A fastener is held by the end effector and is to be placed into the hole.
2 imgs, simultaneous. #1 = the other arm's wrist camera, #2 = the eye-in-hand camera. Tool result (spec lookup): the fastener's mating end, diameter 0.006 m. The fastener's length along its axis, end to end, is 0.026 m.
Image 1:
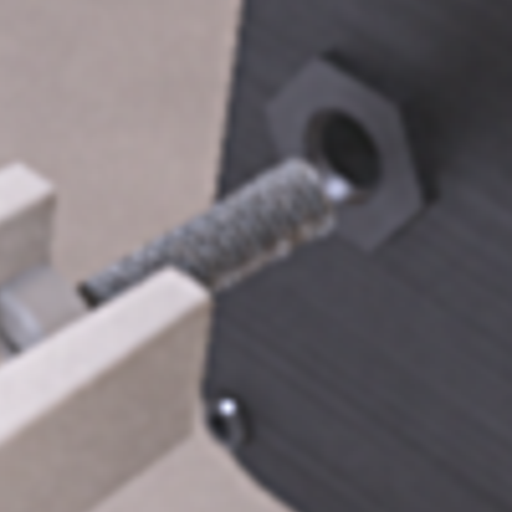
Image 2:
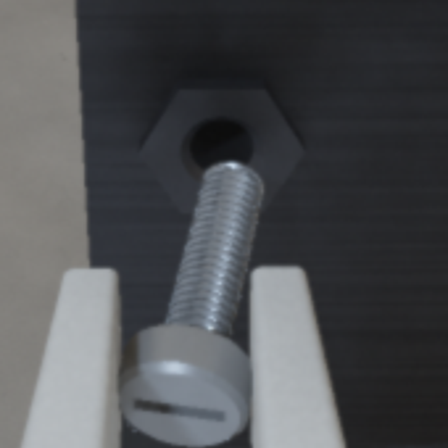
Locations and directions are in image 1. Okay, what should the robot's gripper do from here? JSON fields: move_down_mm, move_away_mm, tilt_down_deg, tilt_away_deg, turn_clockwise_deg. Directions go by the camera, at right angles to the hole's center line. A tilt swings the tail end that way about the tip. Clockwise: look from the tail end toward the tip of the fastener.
{"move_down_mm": -1.2, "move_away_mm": 0.2, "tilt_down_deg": 0, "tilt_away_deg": -18, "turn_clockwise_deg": 0}
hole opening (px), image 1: (342, 156)
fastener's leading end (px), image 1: (312, 192)
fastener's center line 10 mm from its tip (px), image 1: (205, 255)
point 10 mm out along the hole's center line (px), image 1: (255, 207)
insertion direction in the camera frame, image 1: [0.69, -0.44, 0.57]
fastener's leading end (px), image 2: (234, 183)
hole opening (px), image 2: (222, 152)
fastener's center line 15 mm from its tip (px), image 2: (204, 306)
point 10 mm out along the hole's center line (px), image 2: (223, 209)
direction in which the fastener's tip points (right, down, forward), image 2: [0.19, -0.69, 0.70]
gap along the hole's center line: 0.46 cm
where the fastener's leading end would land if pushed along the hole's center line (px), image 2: (233, 157)
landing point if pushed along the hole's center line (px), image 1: (352, 169)
